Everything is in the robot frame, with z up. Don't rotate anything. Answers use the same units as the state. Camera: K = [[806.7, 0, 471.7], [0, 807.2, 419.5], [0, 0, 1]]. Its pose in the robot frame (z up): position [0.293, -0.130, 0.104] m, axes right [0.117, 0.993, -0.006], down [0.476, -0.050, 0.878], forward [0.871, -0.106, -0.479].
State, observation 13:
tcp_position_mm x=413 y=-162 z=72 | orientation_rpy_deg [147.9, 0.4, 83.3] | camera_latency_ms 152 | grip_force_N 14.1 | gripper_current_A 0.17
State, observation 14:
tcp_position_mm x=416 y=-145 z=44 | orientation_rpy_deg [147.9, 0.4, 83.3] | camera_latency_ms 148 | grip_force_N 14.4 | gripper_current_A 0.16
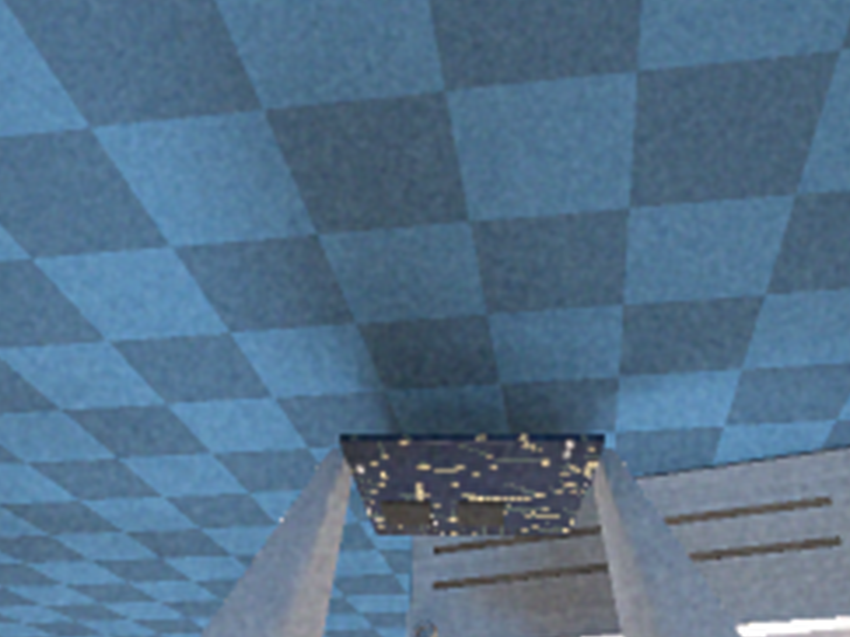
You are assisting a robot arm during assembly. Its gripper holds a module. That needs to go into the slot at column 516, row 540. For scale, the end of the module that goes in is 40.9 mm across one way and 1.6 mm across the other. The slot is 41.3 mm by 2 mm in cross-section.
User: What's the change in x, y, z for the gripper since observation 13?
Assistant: x=3 y=17 z=-28
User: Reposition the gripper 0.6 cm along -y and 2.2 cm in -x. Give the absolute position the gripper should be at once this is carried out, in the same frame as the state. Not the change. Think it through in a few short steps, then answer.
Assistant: Now at x=416 y=-145 z=44
Move by x=-22 y=-6 z=0
x: 416 - 22 = 394
y: -145 - 6 = -151
z: 44 + 0 = 44
So: x=394 y=-151 z=44
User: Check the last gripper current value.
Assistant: 0.16 A
